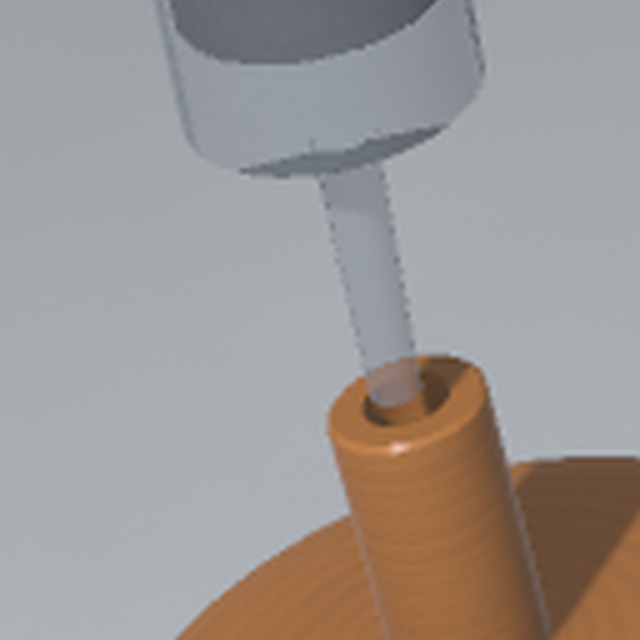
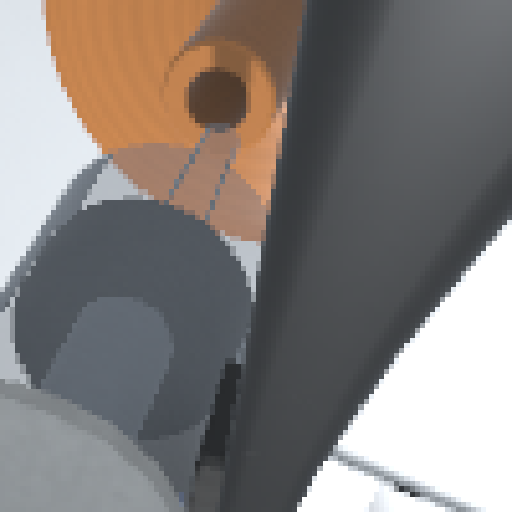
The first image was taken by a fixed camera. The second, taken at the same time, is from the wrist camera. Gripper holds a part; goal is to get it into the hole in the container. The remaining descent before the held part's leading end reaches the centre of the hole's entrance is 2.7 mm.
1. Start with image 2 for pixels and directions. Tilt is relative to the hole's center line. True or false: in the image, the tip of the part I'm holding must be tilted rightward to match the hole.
True
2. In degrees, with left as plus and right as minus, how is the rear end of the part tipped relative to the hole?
-3°
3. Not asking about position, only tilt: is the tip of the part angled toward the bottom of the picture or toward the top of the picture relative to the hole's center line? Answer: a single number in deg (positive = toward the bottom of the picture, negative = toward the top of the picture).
0
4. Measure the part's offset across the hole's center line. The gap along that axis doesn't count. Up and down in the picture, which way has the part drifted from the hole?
Down
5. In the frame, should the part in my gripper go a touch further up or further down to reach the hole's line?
up
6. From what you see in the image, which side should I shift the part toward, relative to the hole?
The left
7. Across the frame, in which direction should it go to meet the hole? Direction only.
left
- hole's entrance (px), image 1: (406, 399)
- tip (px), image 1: (396, 390)
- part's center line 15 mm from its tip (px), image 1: (357, 202)
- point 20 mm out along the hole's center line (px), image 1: (338, 148)
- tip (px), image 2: (220, 140)
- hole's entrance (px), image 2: (217, 100)
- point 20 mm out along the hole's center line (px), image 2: (155, 190)
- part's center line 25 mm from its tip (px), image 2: (159, 267)
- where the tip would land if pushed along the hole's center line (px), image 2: (228, 129)
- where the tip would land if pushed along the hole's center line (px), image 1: (405, 423)
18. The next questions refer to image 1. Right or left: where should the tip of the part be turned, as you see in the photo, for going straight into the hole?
right
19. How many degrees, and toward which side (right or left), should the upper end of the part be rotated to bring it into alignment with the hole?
3° to the left
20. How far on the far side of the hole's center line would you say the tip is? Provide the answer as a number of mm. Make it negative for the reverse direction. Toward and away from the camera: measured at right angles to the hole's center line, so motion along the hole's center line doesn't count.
-3
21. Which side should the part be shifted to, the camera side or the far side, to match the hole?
The far side, 3 mm.
